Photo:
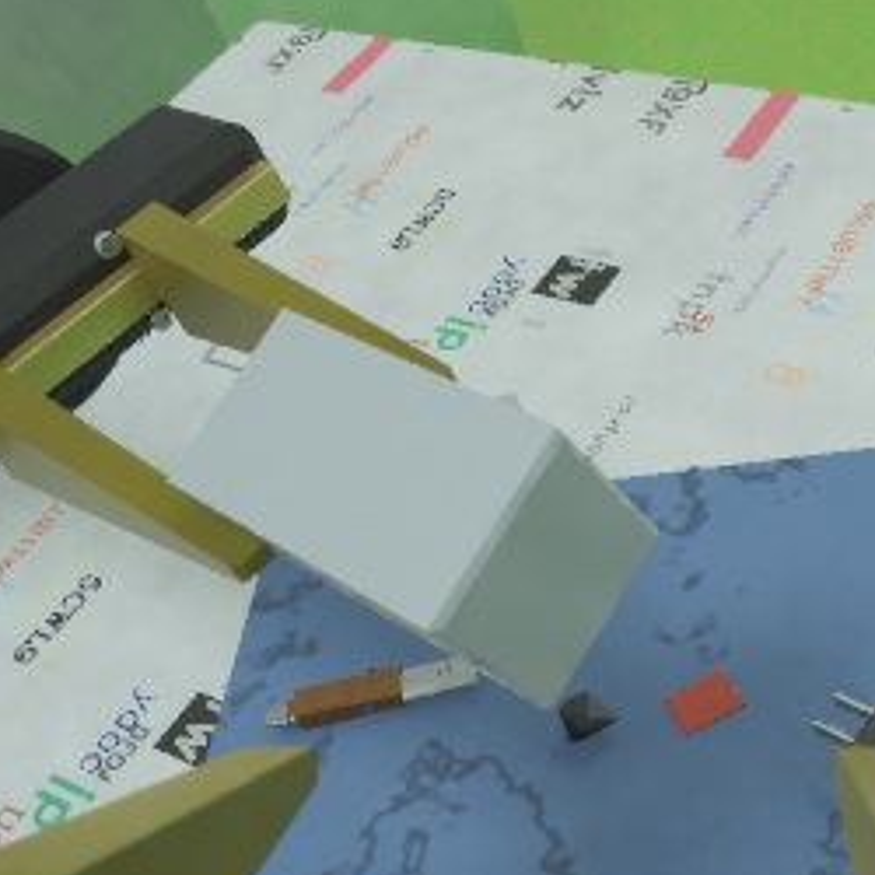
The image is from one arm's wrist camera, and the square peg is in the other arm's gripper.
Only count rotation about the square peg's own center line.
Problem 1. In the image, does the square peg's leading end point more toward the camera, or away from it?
toward
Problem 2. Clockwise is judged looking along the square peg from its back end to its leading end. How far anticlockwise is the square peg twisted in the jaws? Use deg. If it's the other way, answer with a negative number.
-17.0
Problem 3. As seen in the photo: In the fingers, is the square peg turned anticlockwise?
yes
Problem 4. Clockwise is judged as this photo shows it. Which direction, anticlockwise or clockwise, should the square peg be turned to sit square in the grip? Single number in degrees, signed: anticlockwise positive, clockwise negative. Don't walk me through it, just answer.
-17.0
